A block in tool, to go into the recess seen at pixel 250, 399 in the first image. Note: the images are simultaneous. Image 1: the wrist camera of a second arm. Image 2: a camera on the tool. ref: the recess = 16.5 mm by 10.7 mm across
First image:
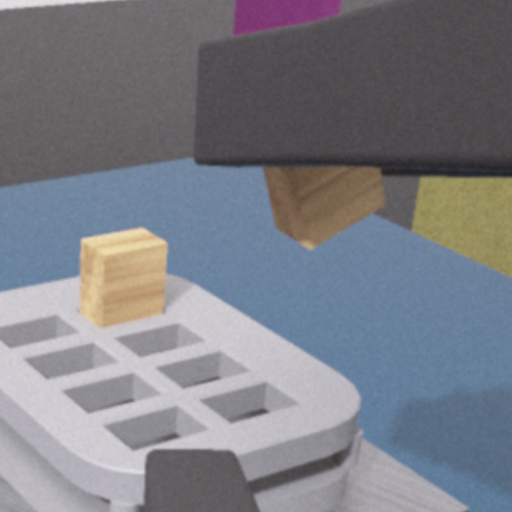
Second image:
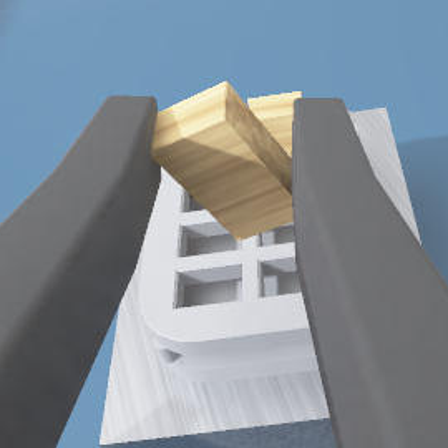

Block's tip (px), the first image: (330, 218)
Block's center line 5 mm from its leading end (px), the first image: (325, 192)
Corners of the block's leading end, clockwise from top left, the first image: (275, 229), (348, 186), (385, 206), (310, 251)
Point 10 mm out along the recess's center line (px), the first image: (255, 351)
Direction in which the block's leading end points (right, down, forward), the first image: [0.26, 0.69, 0.68]
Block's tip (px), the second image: (273, 209)
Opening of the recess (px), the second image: (293, 272)
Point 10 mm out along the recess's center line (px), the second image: (287, 247)
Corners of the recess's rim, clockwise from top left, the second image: (259, 259), (324, 250), (328, 286), (260, 295)
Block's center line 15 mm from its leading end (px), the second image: (231, 164)
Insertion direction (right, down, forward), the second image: [0.15, 0.75, 0.65]
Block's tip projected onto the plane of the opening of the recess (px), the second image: (300, 324)
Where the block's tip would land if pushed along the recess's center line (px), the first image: (301, 431)
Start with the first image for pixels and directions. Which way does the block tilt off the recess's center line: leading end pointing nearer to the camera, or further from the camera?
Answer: Further
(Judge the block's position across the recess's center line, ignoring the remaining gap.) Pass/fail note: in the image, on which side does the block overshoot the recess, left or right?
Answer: Right
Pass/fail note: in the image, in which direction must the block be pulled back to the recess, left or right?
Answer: Left
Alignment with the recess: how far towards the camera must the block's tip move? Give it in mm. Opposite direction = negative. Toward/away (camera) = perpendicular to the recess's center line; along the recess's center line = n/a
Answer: -10
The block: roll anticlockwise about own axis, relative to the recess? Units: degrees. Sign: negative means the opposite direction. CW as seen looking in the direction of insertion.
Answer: -2
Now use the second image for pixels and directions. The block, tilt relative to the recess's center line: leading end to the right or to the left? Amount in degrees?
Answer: 21° right
